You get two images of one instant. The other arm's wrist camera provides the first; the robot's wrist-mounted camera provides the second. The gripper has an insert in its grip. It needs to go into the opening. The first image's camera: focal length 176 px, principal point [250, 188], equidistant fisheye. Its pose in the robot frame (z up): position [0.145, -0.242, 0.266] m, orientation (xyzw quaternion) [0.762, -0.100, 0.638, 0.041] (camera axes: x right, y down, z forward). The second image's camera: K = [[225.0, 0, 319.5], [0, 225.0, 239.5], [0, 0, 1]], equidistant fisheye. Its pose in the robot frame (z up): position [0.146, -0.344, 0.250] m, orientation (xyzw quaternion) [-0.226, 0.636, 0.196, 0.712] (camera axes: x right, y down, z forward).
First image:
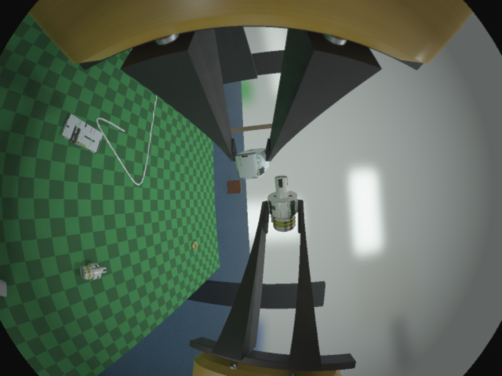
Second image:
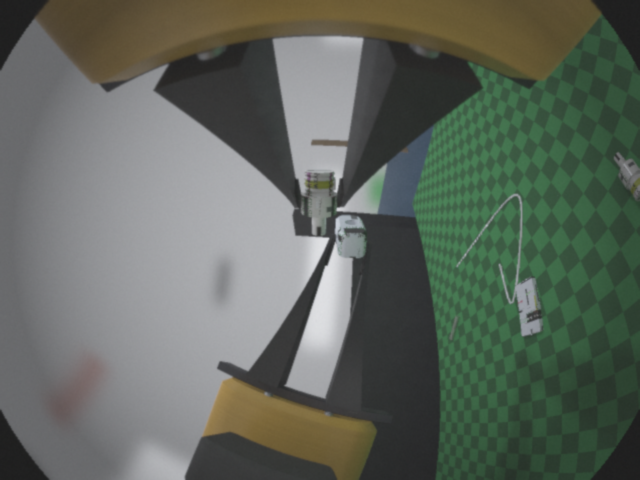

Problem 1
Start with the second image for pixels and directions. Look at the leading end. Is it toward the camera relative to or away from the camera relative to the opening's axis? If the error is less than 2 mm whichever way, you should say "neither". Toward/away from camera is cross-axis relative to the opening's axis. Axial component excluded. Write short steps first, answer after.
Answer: The second image: leading end at [318, 233], opening at [351, 222]
The first image: leading end at [280, 176], opening at [254, 172]
Let g be the gap along the axis, d the offset away from the second image's camera, and s the offset to the right in the second image
s ≈ -23.3 mm
In the second image it looks -8.5 mm out along the axis: 0.93 g + 0.38 d + 0.03 s = -8.5
In the first image it looks 6.2 mm out along the axis: 0.97 g - 0.22 d - 0.05 s = 6.2
Solving: g = 0.3 mm, d = -21.4 mm
So: Toward
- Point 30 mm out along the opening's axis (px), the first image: [259, 203]
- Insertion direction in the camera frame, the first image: [-0.15, -0.94, -0.31]
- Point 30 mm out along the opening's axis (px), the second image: [353, 183]
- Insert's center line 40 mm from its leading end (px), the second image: [319, 174]
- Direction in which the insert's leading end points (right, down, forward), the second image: [-0.01, 0.90, 0.44]
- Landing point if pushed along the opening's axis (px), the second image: [318, 233]
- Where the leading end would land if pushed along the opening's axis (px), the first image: [280, 176]
